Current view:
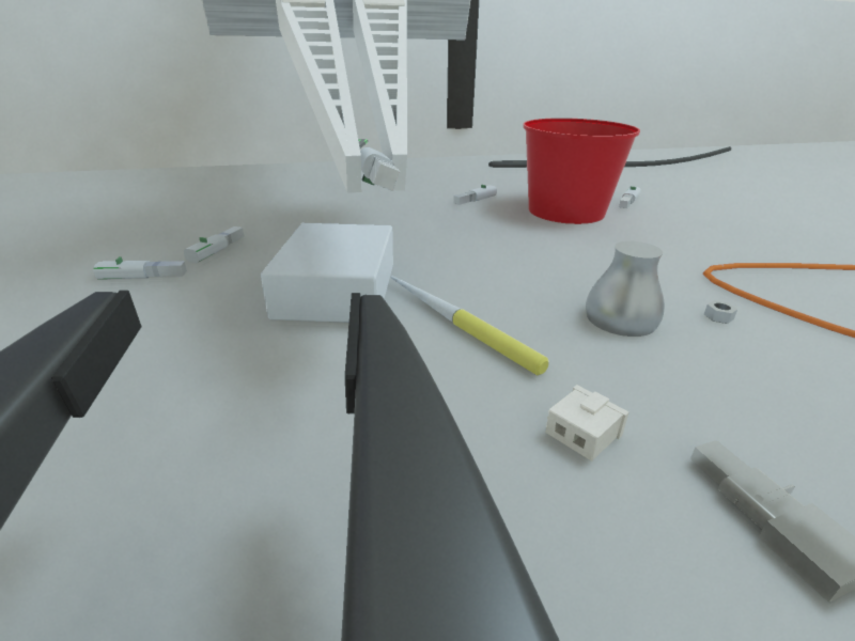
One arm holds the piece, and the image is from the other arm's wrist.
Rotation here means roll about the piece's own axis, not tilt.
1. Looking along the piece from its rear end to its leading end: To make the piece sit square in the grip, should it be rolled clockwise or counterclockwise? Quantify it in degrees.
23.1 degrees clockwise

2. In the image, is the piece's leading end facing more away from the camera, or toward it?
Toward

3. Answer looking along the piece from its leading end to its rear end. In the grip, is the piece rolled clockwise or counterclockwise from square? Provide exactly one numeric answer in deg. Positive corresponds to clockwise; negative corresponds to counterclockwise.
23.1

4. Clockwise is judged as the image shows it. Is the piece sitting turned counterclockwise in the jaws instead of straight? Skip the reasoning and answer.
No
